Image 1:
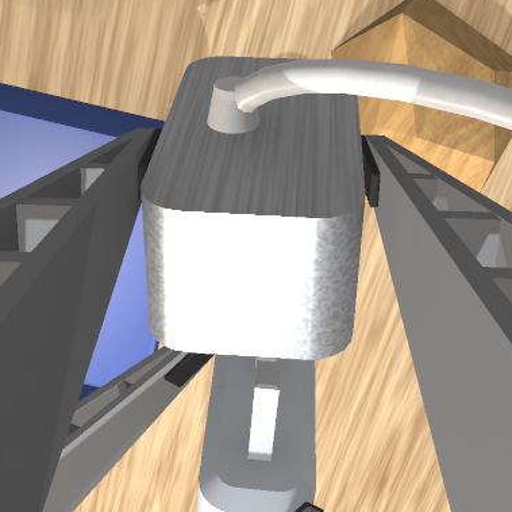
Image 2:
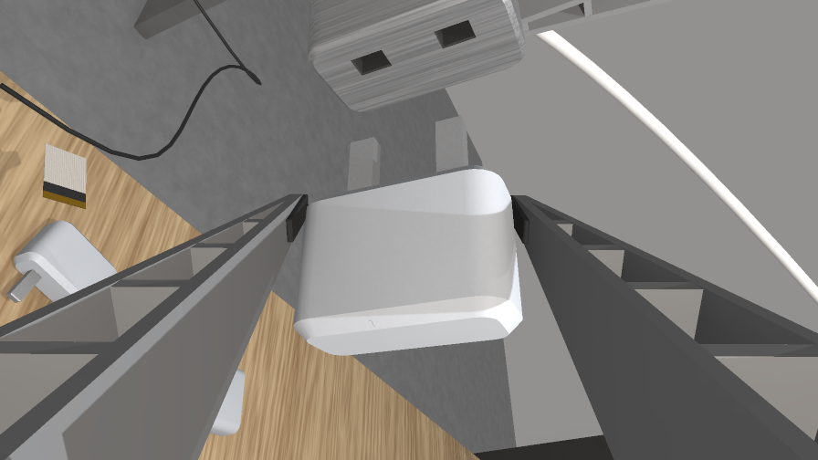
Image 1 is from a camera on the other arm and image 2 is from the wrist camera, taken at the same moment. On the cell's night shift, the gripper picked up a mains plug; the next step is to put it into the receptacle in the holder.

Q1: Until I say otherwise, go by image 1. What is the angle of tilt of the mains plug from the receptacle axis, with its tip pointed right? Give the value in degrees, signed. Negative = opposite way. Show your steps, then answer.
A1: Tip at (270, 327)
30 mm back along its center line: (258, 444)
If it were straight, that would be at (267, 449)
The difference has a component of 8.8 px left
At about 5.14 px/mm, that's 8.8 / 5.14 = 1.7 mm
Its tail end leans asin(1.7 / 30) = 3° that way, so its tip points right
Final answer: 3

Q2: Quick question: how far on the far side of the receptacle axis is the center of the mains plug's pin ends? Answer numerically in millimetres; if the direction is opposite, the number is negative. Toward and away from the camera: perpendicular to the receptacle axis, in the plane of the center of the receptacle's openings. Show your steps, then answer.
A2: Image 1: tip at (270, 327), receptacle at (233, 253)
Image 2: tip at (407, 132), receptacle at (412, 49)
Let g be the gap along the axis, d the offset away from image 1's camera, and s the offset to the right in image 1
s ≈ 6.5 mm
In image 1 it looks 13.0 mm out along the axis: 0.82 g - 0.57 d + 0.02 s = 13.0
In image 2 it looks -2.6 mm across the axis (right is positive): -0.96 d + 0.28 s = -2.6
Solving: g = 18.9 mm, d = 4.6 mm
Final answer: 4.6

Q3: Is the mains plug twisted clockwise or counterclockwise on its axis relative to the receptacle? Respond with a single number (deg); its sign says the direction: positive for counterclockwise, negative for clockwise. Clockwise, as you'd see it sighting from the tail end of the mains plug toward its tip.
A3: -1

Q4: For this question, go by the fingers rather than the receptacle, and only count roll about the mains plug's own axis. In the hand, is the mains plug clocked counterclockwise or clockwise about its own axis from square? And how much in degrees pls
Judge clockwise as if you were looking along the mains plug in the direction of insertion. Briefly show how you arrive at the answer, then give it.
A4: Across its tip, its midline runs from (259, 326) to (282, 328)
Square in the fingers, that would run from (260, 329) to (281, 325)
So it's rolled about 22° counterclockwise
Final answer: counterclockwise, 22°

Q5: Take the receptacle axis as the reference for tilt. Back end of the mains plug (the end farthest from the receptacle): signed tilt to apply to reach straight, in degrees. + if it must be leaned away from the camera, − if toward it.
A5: -2°

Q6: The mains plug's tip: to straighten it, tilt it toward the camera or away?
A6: Away, by 2°.
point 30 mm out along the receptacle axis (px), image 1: (233, 392)
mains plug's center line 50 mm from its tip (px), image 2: (405, 335)
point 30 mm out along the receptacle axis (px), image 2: (419, 154)
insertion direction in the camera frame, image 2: [-0.05, -0.90, 0.43]
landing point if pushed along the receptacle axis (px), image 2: (403, 71)
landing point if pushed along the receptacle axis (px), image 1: (273, 238)

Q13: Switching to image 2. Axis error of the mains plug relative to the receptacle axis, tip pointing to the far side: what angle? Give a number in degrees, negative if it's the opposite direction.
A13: 3

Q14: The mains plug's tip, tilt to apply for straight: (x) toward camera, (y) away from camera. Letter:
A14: x
